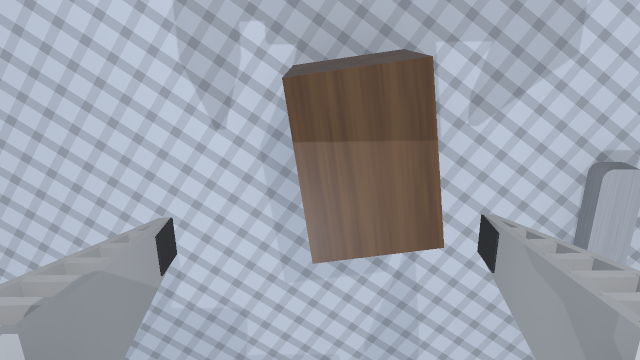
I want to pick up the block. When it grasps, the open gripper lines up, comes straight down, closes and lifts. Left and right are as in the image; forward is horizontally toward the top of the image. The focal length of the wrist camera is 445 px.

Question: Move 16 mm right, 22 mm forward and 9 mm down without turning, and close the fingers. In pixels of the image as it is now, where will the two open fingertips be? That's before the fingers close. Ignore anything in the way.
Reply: [224, 166] and [526, 162]

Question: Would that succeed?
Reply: Yes.

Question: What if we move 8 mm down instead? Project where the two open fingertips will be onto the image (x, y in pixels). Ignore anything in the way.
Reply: [182, 226] and [471, 223]

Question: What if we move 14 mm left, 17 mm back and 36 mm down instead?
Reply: [173, 234] and [413, 231]

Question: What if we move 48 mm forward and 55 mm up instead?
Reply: [53, 128] and [609, 121]

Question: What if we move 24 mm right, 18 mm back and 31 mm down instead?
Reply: [262, 242] and [508, 239]

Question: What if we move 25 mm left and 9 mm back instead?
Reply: [103, 258] and [400, 256]

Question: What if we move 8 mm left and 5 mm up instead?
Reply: [144, 243] and [458, 240]

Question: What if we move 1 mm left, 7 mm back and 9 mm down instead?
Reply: [182, 242] and [465, 239]
